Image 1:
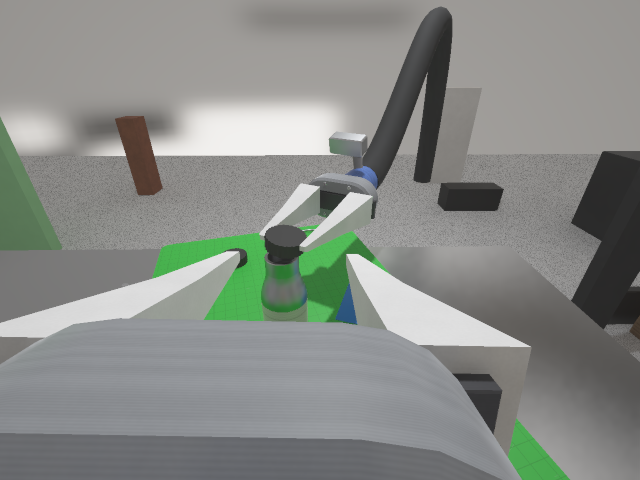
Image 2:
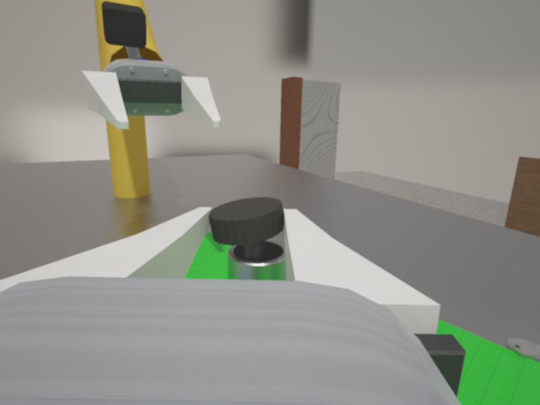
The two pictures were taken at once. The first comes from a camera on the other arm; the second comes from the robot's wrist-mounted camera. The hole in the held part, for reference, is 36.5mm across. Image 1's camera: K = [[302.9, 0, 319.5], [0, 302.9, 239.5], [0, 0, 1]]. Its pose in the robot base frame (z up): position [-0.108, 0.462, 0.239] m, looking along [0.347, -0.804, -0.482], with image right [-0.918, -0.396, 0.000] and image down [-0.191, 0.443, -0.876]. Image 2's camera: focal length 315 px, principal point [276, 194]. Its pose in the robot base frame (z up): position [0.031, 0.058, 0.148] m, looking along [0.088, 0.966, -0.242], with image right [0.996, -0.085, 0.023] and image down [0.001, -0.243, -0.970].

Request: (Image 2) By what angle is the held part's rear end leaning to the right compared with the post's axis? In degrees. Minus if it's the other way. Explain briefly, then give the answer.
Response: Lower end at [249, 230]
10 mm back along its center line: [246, 213]
If it were straight, that would be at [249, 213]
The difference has a component of 2.8 px to the left
At about 1.77 px/mm, that's 2.8 / 1.77 = 1.6 mm
Its rear end leans asin(1.6 / 10) = 9° that way, so its lower end points to the right
Answer: -9
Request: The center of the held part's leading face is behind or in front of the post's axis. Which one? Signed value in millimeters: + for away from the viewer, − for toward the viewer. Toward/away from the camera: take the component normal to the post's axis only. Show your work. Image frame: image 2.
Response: Image 2: lower end at [249, 230], post at [258, 250]
Image 1: lower end at [285, 246], post at [281, 255]
Let g be the gap along the axis, d the offset away from image 2's camera, and s the offset to the right in image 2
s ≈ -5.4 mm
In image 2 it looks 11.5 mm out along the axis: 0.91 g + 0.41 d + 0.01 s = 11.5
In image 1 it looks 8.9 mm out along the axis: 0.85 g - 0.44 d + 0.28 s = 8.9
Solving: g = 12.5 mm, d = 0.5 mm
Answer: 0.5
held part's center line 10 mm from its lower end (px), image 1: [286, 238]
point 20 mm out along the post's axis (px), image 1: [280, 238]
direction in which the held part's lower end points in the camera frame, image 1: [-0.14, 0.84, 0.53]
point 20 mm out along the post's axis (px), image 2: [258, 217]
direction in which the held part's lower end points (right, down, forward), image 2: [0.13, 0.96, 0.25]
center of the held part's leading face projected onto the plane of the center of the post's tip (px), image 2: [249, 250]
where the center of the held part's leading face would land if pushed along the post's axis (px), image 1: [285, 256]
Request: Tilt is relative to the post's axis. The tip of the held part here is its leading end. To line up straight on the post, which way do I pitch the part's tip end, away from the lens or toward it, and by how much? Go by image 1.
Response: Toward the lens, 5°
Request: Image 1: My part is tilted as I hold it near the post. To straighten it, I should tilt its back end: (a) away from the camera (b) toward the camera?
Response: a
